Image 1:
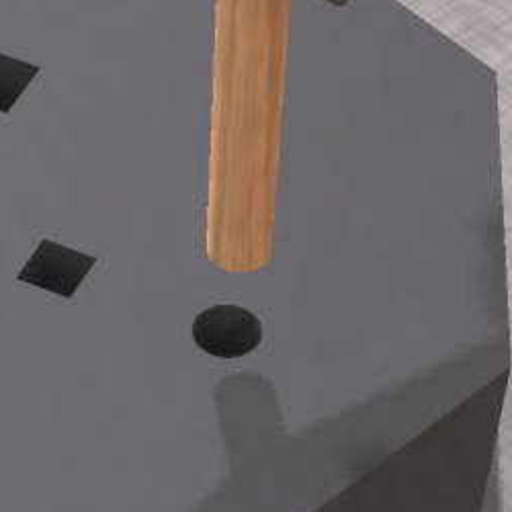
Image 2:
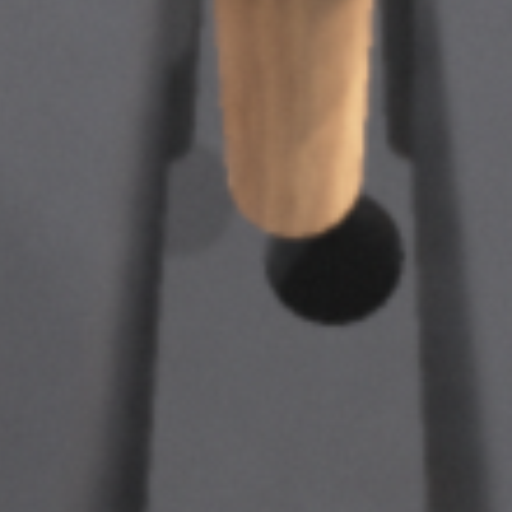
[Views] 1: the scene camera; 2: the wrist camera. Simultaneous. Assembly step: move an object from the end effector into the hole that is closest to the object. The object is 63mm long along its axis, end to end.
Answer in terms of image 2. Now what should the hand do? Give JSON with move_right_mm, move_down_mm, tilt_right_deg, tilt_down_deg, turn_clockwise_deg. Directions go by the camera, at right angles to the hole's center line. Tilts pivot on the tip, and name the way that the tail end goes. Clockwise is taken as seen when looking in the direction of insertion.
{"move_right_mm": 2.4, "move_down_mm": 0.6, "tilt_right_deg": 0, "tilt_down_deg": 0, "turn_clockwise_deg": 0}
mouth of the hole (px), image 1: (227, 331)
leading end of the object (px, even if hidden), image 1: (238, 253)
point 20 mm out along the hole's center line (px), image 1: (233, 214)
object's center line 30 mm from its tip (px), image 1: (250, 54)
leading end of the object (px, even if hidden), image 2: (294, 175)
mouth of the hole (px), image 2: (333, 255)
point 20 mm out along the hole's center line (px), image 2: (336, 166)
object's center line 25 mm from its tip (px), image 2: (293, 37)
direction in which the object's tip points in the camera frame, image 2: [-0.02, 0.42, 0.91]
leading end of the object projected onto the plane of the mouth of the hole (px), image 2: (295, 246)
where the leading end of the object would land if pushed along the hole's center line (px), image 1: (233, 345)
